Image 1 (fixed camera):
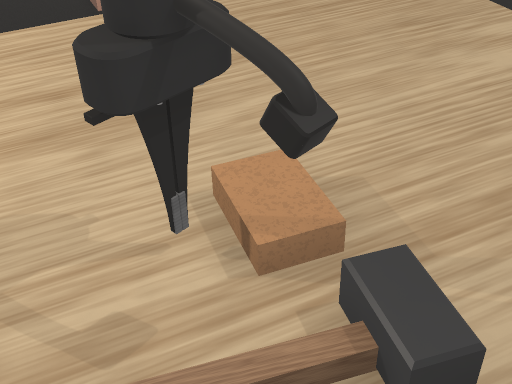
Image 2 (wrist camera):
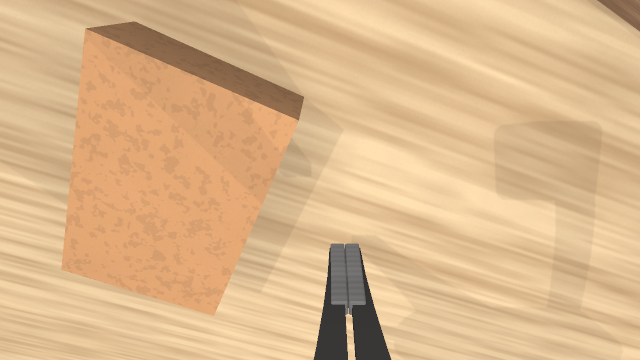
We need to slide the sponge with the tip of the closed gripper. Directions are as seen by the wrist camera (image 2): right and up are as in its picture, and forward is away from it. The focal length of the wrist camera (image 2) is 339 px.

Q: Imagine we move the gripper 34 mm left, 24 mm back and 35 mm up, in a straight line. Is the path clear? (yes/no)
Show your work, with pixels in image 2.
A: Path of the gripper's tip: (344, 249) to (259, 171)
Height above the table: 19 mm to 24 mm
After 40 mm, a finger hits the sponge at (264, 199).
Answer: no
